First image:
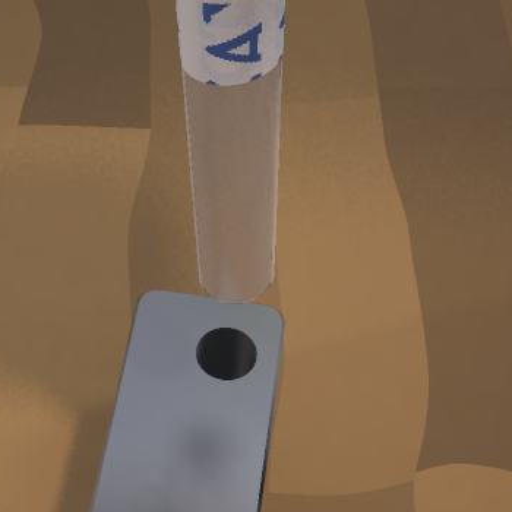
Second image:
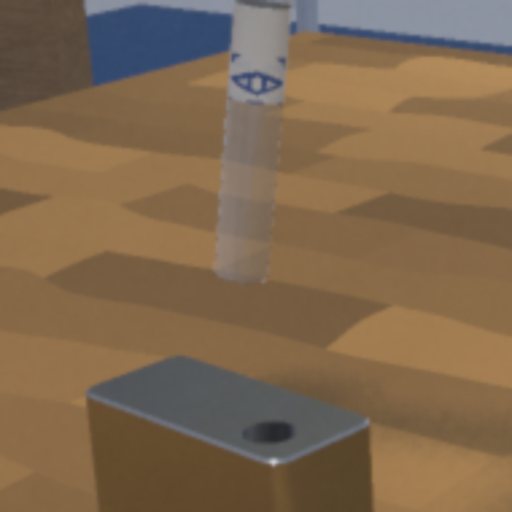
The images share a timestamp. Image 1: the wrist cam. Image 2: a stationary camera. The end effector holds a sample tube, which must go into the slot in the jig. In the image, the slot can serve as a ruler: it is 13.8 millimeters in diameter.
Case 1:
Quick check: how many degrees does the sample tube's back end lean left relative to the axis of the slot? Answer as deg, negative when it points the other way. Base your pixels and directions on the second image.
-8.5

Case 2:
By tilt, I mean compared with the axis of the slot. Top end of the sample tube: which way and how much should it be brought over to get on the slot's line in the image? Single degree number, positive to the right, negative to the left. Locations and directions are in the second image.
-8.5°

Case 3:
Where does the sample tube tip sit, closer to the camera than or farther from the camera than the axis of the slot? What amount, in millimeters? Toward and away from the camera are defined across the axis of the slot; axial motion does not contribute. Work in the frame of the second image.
Farther, 6.2 mm

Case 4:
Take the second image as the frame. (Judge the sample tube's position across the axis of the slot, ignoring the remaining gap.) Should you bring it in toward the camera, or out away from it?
In toward the camera

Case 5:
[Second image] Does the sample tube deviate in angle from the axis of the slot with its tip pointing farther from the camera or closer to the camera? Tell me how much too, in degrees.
Closer, 1.9°

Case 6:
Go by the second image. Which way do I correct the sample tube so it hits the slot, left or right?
right

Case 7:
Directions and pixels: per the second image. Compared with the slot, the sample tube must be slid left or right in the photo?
Right
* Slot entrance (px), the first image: (226,353)
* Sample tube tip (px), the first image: (236,277)
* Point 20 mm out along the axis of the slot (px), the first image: (235,303)
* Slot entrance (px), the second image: (269,432)
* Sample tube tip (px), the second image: (241,277)
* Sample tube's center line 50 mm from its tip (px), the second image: (257,72)
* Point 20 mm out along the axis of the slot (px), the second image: (264,357)
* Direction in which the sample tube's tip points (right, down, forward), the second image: [-0.13, 0.94, 0.32]
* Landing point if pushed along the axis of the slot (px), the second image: (252,423)
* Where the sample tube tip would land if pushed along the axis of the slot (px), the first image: (217,381)
